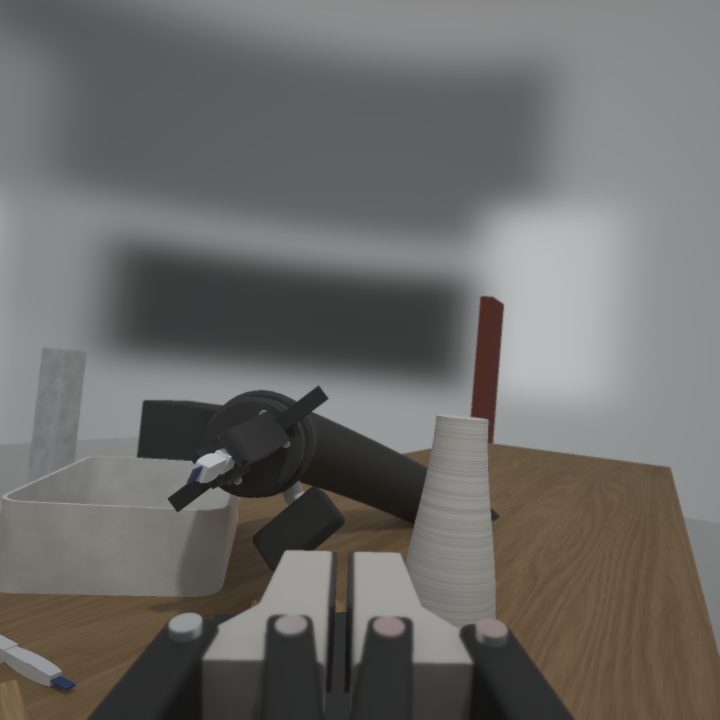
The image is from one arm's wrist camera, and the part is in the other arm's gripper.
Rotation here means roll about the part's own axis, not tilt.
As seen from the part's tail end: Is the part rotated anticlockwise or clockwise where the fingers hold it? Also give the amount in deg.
clockwise, 28 deg
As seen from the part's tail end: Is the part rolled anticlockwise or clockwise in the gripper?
clockwise
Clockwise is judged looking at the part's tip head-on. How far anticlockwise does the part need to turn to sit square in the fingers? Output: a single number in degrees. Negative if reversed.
-28
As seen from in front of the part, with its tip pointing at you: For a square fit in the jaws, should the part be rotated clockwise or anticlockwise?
clockwise
